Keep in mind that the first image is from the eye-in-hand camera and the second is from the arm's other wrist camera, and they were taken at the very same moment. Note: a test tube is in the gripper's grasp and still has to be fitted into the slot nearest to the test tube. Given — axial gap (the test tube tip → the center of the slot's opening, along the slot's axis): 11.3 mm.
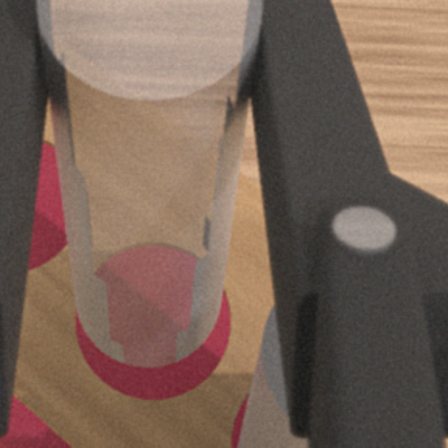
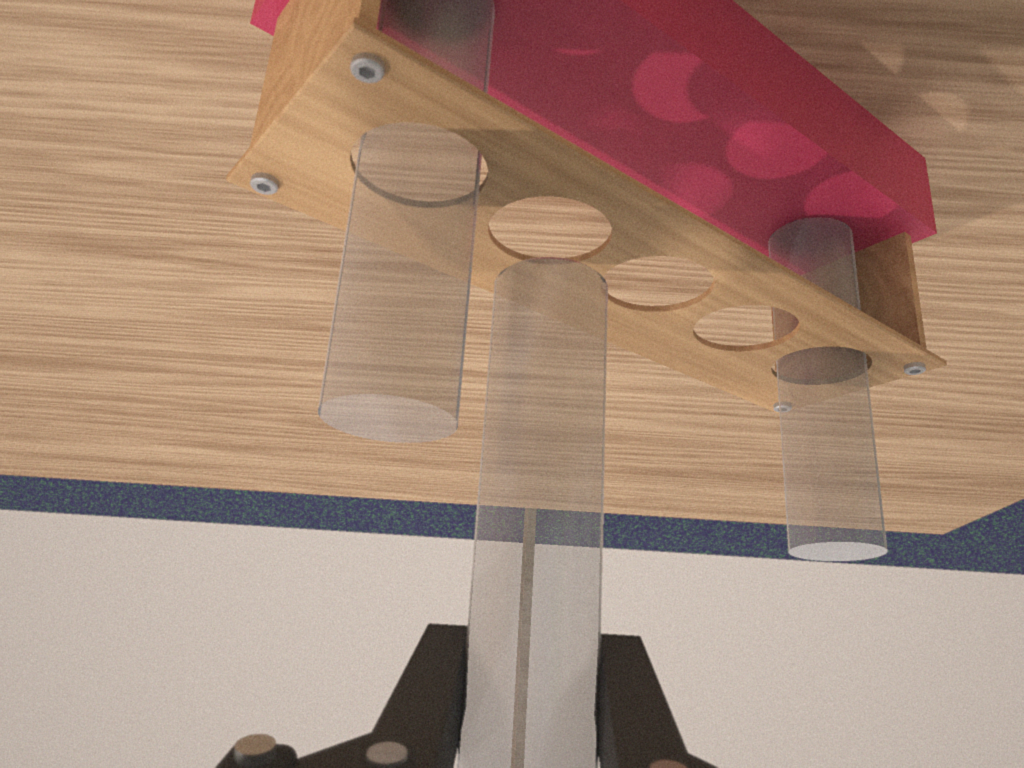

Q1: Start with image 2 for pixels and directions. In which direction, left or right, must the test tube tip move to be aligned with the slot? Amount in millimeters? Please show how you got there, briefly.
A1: Tip at [551, 283], slot at [549, 232]
Gap along the axis ≈ 11.3 mm
Pushed straight in, it lands at [553, 233]
Its miss has a component of 3.8 px right
Scale that way ≈ 5.08 px/mm
Offset = 3.8 / 5.08 = 0.7 mm
Answer: 0.7 mm left
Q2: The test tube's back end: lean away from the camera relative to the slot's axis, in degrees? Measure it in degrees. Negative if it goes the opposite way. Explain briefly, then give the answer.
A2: If it were straight, the test tube would be seen about 61° from end-on
It's seen about 61° from end-on
Its back end leans 61 - 61 = 0°
Answer: 0
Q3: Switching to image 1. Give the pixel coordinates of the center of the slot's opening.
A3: [153, 318]
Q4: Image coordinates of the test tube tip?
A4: [148, 294]
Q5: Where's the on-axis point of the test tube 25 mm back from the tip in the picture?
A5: [148, 232]
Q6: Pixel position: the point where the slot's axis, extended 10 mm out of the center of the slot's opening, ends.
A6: [153, 297]
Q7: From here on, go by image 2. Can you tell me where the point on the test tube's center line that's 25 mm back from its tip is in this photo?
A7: [545, 405]
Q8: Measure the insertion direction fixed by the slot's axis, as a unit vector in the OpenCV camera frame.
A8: [0.06, -0.92, 0.38]
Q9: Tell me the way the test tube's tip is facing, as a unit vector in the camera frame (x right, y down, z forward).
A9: [0.06, -0.92, 0.38]
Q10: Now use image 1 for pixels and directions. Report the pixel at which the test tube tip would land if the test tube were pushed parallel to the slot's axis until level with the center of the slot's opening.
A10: [148, 318]
